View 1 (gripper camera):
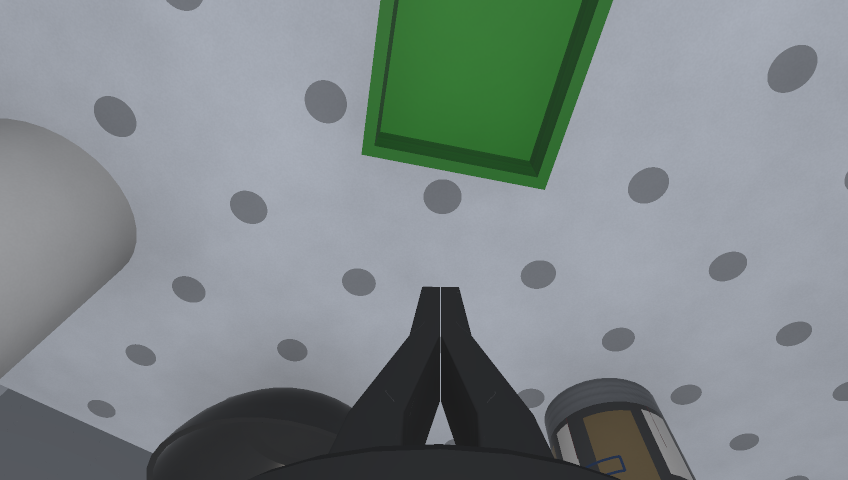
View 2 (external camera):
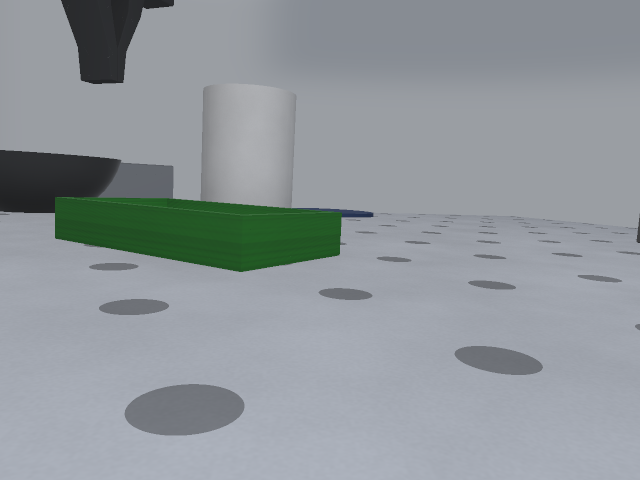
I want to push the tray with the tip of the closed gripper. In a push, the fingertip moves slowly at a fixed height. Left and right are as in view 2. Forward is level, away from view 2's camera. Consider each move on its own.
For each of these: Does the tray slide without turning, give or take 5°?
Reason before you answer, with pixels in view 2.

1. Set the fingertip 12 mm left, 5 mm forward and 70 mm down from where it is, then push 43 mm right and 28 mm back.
Center of mass: [195, 233]
Path: [83, 213] to [144, 220]
Looking along the push, its line passes 1 mm right of the center of mass.
That leaves almost no lever to turn it.
Answer: Yes

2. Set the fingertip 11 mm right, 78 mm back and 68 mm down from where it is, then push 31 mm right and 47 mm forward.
Center of mass: [195, 233]
Path: [42, 222] to [161, 218]
Looking along the push, its line passes 22 mm left of the center of mass.
Pushing on the left turns it clockwise.
Answer: No

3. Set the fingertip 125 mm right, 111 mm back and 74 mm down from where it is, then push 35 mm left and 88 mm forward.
Center of mass: [195, 233]
Path: [340, 265] to [263, 234]
Looking along the push, its line passes 34 mm right of the center of mass.
Pushing on the right turns it counterclockwise.
Answer: No

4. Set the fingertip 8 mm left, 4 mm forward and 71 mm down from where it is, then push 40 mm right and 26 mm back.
Center of mass: [195, 233]
Path: [89, 216] to [145, 223]
The line of the push goes through the center of mass.
That leaves almost no lever to turn it.
Answer: Yes

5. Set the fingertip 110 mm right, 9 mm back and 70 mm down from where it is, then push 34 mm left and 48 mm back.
Center of mass: [195, 233]
Path: [303, 225] to [220, 230]
Looking along the push, its line passes 21 mm left of the center of mass.
Pushing on the left turns it clockwise.
Answer: No

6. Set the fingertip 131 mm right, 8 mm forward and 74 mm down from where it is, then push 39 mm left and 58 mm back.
Center of mass: [195, 233]
Path: [342, 232] to [261, 240]
Looking along the push, its line passes 30 mm left of the center of mass.
Pushing on the left turns it clockwise.
Answer: No

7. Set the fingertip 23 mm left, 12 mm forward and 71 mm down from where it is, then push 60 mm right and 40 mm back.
Center of mass: [195, 233]
Path: [70, 213] to [153, 223]
Looking along the push, its line passes 1 mm right of the center of mass.
That leaves almost no lever to turn it.
Answer: Yes

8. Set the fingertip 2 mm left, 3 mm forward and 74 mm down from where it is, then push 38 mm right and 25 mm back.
Center of mass: [195, 233]
Path: [100, 222] to [154, 229]
Looking along the push, its line passes 3 mm left of the center of mass.
That leaves almost no lever to turn it.
Answer: Yes
